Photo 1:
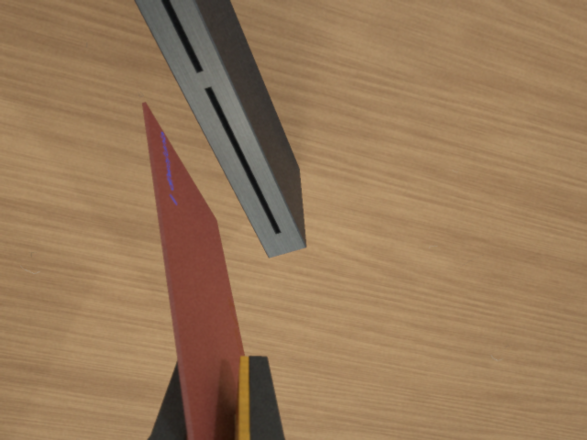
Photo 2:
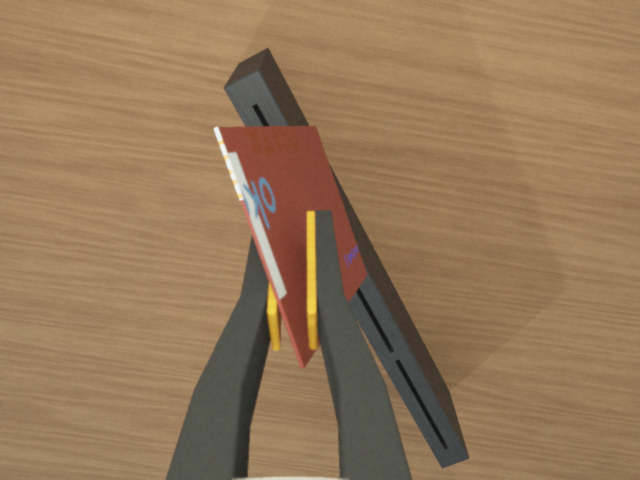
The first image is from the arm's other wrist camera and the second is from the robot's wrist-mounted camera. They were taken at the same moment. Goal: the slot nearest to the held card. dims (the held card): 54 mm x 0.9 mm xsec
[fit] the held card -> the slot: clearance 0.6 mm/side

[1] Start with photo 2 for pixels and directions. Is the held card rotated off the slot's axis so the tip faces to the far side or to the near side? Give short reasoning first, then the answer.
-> Tip at (340, 201)
50 mm back along its center line: (303, 224)
If it were straight, that would be at (347, 271)
The difference has a component of 42.5 px to the near side
At about 3.34 px/mm, that's 42.5 / 3.34 = 12.7 mm
Its rear end leans asin(12.7 / 50) = 15° that way, so its tip points to the far side
=> far side
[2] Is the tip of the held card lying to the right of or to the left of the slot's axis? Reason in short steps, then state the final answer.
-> Tip at (340, 201), slot at (292, 173)
Gap along the axis ≈ 12.1 mm
Pushed straight in, it lands at (339, 188)
Its miss has a component of 47.0 px right
Scale that way ≈ 2.79 px/mm
Offset = 47.0 / 2.79 = 16.8 mm
=> right
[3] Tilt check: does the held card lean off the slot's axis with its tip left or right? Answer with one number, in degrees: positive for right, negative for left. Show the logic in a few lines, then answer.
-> Tip at (340, 201)
50 mm back along its center line: (303, 224)
If it were straight, that would be at (347, 271)
The difference has a component of 44.2 px left
At about 3.73 px/mm, that's 44.2 / 3.73 = 11.8 mm
Its rear end leans asin(11.8 / 50) = 14° that way, so its tip points right
=> 14
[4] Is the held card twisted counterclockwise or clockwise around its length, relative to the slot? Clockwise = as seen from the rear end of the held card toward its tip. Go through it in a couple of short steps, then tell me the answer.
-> Across its tip, its midline runs from (316, 130) to (365, 271)
Matched to the slot, that would run from (309, 132) to (371, 268)
So it's rolled about 5° clockwise
=> clockwise
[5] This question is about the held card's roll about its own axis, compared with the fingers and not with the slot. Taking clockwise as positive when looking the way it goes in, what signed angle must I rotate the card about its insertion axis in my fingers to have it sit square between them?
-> 19°
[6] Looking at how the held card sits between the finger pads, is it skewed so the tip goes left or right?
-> right
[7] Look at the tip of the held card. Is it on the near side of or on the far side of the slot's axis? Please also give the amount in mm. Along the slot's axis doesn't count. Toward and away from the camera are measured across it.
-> 6.0 mm to the far side
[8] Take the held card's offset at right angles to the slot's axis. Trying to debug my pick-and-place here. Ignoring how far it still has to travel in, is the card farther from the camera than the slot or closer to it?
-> Farther
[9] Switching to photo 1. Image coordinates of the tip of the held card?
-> (184, 169)
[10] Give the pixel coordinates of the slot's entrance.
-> (246, 167)
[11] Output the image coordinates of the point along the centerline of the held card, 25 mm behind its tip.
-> (198, 247)
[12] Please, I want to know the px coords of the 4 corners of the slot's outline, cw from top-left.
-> (204, 89), (211, 87), (281, 231), (275, 233)
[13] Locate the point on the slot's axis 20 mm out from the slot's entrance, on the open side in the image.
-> (245, 210)
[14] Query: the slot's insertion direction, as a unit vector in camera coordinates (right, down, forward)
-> [-0.04, -0.64, 0.77]
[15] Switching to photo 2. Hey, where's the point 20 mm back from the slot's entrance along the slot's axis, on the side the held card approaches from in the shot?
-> (290, 193)
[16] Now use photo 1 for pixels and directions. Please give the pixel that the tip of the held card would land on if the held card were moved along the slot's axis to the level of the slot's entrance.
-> (189, 145)
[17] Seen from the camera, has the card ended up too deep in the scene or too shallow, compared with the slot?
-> Too shallow
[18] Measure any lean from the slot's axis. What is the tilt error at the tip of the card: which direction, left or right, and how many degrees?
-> Left, 14°
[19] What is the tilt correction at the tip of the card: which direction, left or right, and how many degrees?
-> Right, 14°
